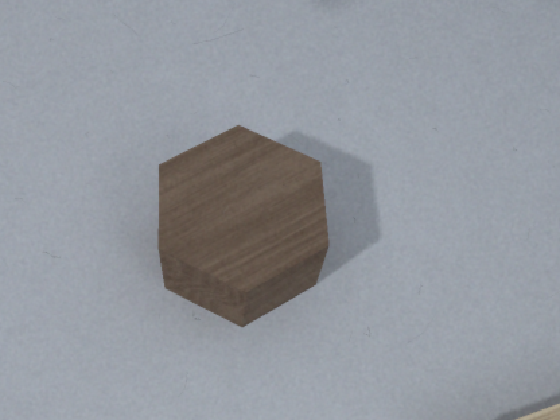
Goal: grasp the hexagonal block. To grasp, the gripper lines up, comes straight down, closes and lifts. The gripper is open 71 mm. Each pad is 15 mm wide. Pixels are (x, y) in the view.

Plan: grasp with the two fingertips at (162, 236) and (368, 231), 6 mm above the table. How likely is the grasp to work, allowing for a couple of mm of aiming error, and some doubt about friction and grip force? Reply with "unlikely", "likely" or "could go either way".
could go either way
